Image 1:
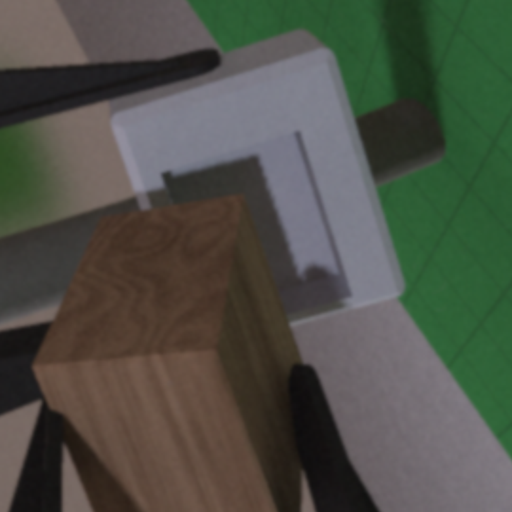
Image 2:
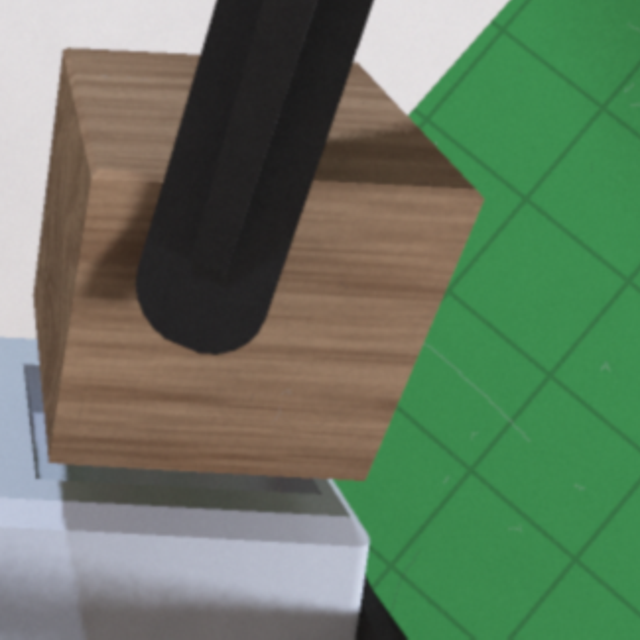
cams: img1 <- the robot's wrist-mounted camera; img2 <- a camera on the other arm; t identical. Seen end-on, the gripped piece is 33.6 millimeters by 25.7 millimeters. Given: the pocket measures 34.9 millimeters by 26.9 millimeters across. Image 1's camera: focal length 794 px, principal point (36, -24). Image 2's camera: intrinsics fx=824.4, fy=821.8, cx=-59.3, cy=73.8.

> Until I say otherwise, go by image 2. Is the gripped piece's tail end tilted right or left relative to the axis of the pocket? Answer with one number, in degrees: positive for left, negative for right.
-6

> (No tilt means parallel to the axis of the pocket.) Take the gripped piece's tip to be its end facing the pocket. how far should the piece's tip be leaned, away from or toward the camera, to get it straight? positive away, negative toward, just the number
-16°

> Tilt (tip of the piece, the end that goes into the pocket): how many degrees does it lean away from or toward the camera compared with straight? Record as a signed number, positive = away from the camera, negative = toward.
16°

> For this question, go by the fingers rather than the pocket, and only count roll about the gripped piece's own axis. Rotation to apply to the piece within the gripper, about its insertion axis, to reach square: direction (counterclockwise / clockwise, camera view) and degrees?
clockwise, 26°

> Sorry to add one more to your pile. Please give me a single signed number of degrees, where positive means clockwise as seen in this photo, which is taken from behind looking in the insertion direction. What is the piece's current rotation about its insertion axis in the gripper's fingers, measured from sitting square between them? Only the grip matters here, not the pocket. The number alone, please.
-26

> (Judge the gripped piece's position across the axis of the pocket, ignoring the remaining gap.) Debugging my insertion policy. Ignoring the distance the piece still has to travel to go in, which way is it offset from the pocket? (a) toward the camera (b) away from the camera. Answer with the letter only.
a

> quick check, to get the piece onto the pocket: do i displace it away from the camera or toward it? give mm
away from the camera, 12.4 mm

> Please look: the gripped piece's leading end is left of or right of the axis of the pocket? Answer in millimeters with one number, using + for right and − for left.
2.5

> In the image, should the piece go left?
Yes
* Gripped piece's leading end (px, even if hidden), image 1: (201, 289)
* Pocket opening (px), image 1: (256, 235)
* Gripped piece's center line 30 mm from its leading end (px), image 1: (172, 423)
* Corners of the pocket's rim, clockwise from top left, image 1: (160, 173), (299, 130), (352, 296), (216, 334)
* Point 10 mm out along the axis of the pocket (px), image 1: (269, 262)
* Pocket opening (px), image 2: (154, 421)
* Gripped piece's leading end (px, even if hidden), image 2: (178, 380)
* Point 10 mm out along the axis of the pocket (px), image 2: (160, 355)
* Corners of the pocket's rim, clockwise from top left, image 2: (23, 364), (249, 375), (322, 494), (35, 479)
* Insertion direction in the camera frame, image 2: [-0.03, 0.98, 0.18]
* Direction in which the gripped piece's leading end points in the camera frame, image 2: [-0.04, 0.89, 0.46]
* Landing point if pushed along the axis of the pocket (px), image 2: (169, 481)
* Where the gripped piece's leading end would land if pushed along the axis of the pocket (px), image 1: (191, 249)

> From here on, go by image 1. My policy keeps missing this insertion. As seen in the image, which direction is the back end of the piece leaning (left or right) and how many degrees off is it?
Left, 17 degrees

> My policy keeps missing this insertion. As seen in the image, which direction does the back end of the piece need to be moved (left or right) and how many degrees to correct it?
Right, 17 degrees
